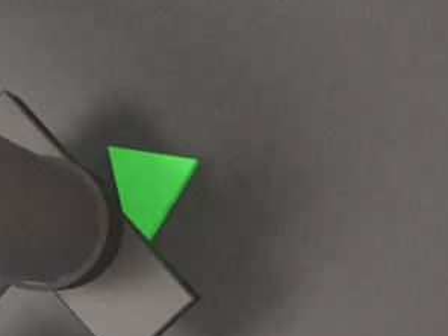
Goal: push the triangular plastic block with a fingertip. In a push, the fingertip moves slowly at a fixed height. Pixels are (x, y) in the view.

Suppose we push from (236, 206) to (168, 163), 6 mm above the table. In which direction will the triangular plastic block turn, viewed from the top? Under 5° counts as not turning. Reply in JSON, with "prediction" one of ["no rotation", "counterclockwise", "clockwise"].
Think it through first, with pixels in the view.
In the view, it goes mostly left.
The center of mass is at (148, 189).
The push's line passes above the center of mass.
Pushing left, above the center of mass, turns it counterclockwise.
Answer: {"prediction": "counterclockwise"}
